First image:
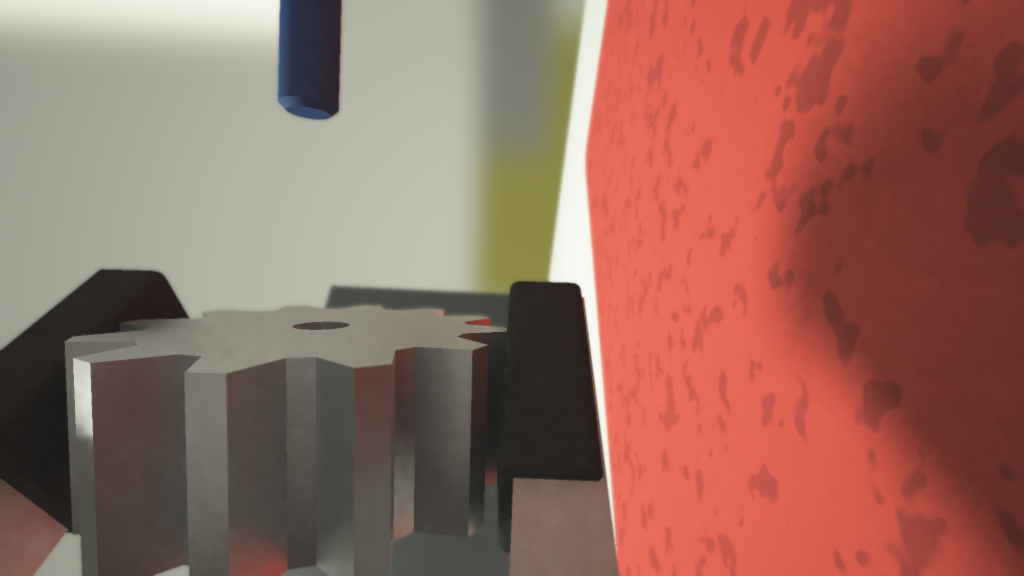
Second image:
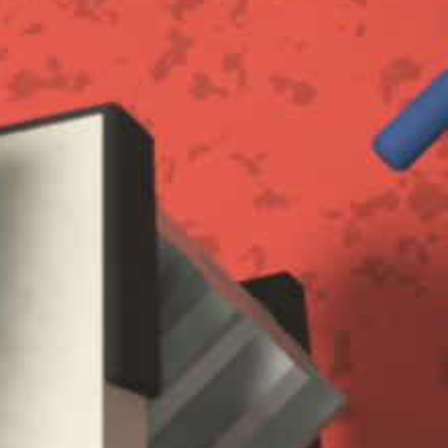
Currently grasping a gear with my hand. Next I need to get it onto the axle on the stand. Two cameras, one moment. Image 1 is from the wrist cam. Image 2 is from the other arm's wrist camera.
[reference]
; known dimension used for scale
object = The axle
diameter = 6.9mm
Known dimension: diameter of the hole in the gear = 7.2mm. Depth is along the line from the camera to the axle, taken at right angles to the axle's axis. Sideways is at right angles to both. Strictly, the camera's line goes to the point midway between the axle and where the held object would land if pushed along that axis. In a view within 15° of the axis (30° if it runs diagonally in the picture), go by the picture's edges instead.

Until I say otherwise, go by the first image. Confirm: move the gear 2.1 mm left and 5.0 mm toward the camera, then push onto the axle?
Yes. It's already straight, so go ahead.
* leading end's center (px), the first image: [321, 325]
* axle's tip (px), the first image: [309, 113]
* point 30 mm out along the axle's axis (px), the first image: [303, 357]
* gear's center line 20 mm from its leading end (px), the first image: [322, 467]
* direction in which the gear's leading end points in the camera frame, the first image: [0.03, -1.00, -0.07]
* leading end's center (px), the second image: [216, 272]
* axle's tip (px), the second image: [384, 159]
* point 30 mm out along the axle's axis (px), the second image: [223, 316]
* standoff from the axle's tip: 26.7 mm
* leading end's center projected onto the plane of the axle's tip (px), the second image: [358, 136]
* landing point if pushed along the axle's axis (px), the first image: [326, 126]
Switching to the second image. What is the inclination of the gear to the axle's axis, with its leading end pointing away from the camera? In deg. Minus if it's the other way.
-1
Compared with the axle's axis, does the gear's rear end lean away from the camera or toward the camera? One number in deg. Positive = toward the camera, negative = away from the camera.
-1
